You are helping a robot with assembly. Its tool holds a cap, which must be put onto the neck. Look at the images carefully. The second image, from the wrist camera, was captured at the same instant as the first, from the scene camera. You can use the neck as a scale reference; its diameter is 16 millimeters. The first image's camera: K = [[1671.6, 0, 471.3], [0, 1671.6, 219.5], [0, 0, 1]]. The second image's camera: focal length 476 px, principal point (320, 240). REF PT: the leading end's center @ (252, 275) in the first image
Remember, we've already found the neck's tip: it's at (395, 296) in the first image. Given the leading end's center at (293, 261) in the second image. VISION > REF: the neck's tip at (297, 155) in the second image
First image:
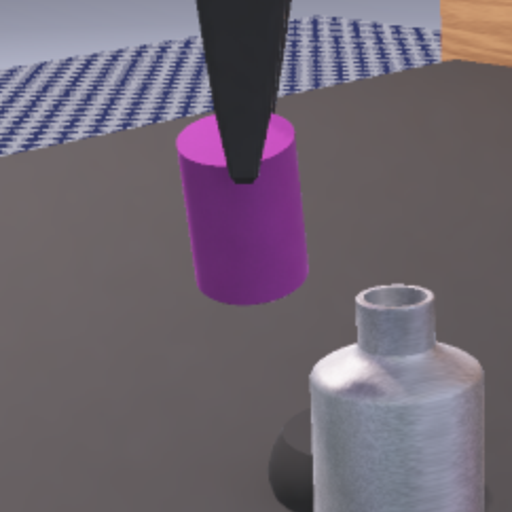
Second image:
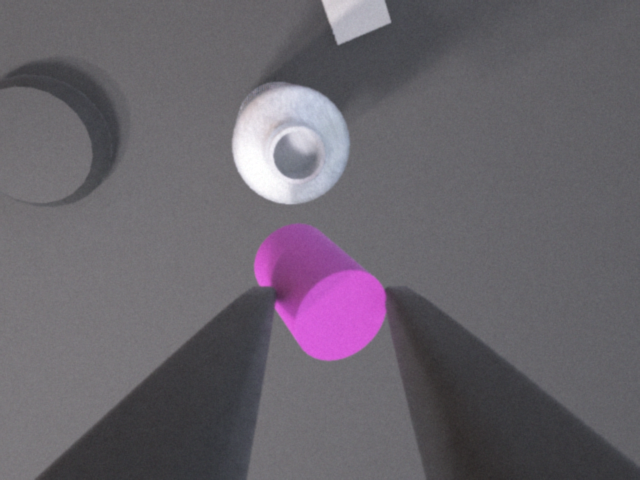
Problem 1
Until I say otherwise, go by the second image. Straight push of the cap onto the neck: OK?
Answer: No. Tilt the cap's rear end 14° left and 8° to the near side, pivoting on its leading end. Shift the cap 0.0106 m right and 0.0268 m to the near side. Then push it straight on.
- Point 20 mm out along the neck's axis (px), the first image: (393, 201)
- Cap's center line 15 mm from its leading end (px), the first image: (244, 211)
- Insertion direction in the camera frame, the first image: [0.01, 0.96, 0.27]
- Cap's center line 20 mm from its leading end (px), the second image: (321, 293)
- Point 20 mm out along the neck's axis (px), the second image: (305, 169)
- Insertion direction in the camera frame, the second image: [-0.14, -0.32, 0.94]
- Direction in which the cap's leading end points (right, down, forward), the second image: [-0.39, -0.35, 0.85]
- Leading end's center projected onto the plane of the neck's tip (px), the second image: (291, 255)
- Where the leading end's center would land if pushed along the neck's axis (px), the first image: (253, 298)
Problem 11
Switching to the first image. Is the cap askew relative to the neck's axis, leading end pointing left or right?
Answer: Right
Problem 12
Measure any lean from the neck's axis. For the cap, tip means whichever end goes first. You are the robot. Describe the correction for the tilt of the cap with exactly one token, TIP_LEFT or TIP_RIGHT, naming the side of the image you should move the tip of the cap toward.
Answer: TIP_LEFT
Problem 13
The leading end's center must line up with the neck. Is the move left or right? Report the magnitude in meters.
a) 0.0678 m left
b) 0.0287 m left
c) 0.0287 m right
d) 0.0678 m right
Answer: c
